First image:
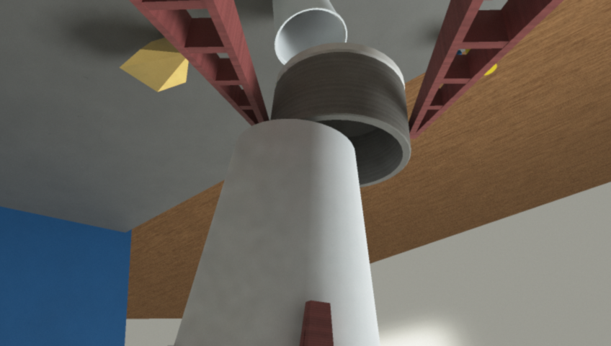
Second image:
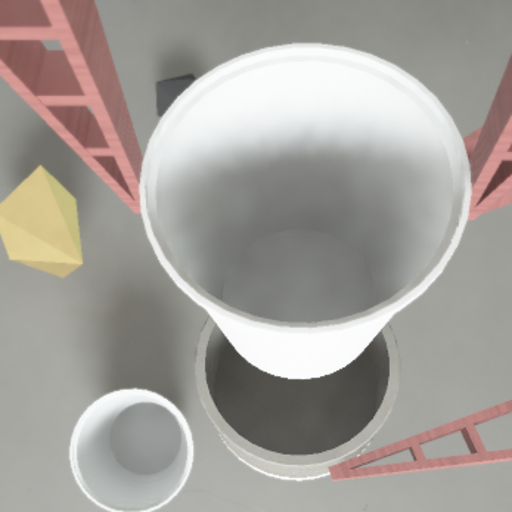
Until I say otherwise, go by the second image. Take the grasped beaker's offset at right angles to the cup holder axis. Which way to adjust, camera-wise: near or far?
Near.
